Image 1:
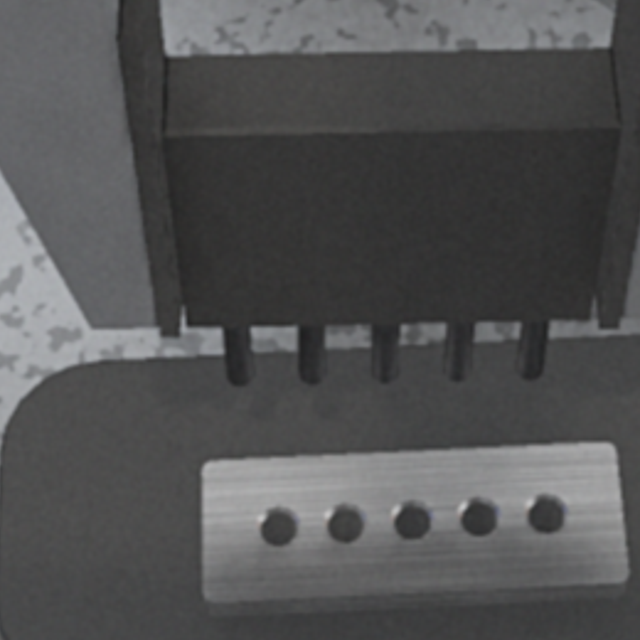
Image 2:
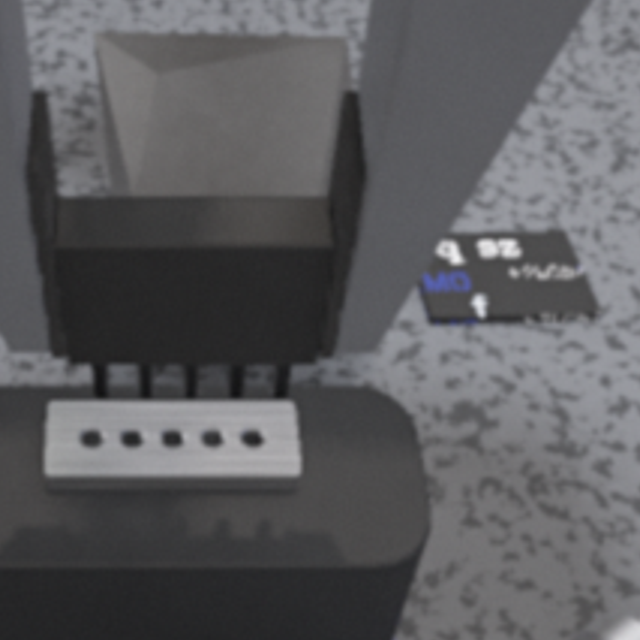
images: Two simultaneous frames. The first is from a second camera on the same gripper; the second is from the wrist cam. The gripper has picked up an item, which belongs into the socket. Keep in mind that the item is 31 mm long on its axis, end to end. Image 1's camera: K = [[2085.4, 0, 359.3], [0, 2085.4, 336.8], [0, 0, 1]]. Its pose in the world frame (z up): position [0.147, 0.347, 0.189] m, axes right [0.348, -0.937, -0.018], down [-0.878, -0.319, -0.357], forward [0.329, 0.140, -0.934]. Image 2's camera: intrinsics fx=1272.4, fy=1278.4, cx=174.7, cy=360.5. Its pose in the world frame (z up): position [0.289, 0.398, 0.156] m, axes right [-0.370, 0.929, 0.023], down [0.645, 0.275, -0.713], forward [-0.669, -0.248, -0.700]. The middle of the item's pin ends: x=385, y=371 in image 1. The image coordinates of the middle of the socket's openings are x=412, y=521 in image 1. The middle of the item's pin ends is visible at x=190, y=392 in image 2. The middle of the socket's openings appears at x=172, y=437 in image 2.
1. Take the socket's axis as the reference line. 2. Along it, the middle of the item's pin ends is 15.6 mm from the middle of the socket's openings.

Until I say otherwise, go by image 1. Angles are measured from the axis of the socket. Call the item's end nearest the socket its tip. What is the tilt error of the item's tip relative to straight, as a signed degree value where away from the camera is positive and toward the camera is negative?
-6°

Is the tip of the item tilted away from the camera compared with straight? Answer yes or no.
no

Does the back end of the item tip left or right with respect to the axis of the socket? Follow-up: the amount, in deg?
1° right

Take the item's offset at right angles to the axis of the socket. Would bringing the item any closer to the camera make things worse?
No

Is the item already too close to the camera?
No
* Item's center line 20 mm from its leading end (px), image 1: x=388, y=200
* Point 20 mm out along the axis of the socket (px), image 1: x=412, y=409
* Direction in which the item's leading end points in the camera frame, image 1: [0.00, 0.55, 0.84]
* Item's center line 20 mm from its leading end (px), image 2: x=192, y=288
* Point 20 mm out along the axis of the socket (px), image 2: x=176, y=333
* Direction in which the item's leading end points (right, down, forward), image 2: [0.00, 0.55, 0.84]
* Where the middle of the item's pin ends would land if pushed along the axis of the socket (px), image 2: x=186, y=470
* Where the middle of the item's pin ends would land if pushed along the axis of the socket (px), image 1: x=387, y=461

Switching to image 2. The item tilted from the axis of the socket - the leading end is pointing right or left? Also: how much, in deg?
1° right

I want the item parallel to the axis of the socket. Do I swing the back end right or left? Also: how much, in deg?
1° right

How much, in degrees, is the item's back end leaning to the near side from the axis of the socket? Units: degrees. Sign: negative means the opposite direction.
6
